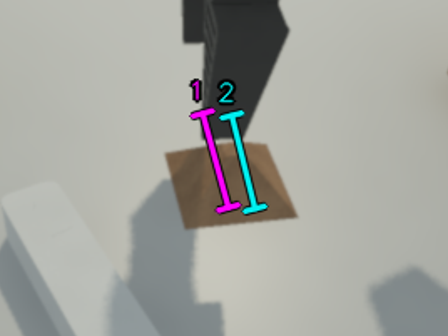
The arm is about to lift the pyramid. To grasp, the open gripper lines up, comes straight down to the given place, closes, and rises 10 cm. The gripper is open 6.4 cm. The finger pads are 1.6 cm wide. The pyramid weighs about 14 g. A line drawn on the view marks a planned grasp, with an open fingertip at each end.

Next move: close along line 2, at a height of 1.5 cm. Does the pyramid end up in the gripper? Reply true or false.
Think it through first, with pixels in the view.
Open fingertips: (231, 115) and (255, 208)
Way in: clear.
The fingers overlap it by 0.7 cm from their tips.
They meet a corner or a slope.
That's too steep for friction to hold.
Answer: false
